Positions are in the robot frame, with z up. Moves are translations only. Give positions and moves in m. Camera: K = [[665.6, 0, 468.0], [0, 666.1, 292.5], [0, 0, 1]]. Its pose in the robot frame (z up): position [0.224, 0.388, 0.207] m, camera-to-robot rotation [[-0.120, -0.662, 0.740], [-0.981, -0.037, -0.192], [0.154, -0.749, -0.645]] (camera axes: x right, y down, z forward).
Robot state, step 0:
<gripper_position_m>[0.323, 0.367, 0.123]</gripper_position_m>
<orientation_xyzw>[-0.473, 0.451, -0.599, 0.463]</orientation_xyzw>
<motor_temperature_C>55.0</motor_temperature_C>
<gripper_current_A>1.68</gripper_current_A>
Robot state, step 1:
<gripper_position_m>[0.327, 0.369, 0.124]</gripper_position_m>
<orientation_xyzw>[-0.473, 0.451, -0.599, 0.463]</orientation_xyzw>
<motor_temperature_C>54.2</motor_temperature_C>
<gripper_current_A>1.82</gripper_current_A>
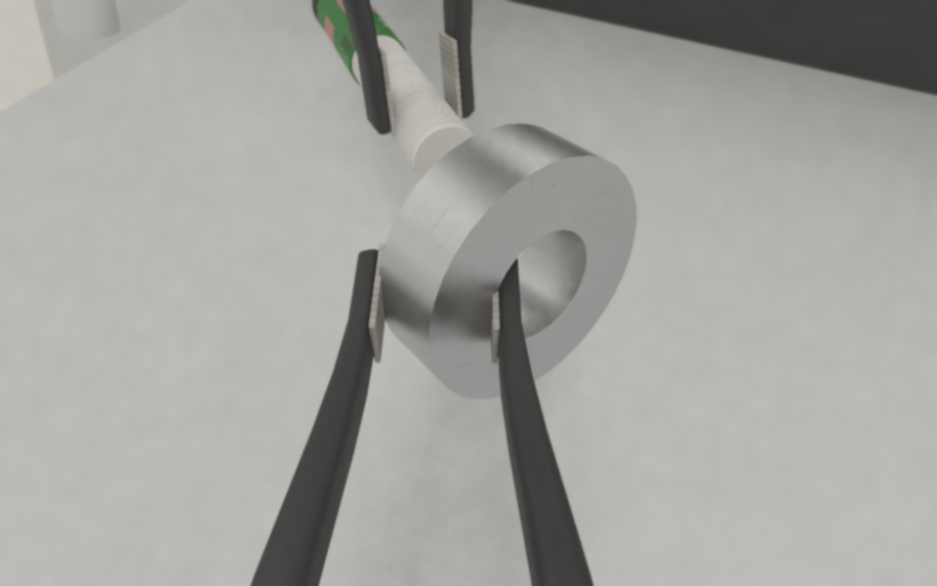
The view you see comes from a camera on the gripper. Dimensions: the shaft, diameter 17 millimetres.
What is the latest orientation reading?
[-0.473, 0.451, -0.599, 0.463]
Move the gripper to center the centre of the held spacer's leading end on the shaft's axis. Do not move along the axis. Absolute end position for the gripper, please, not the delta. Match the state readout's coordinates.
[0.328, 0.366, 0.126]
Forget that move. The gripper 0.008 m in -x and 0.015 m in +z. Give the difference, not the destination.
[-0.008, 0.000, 0.015]
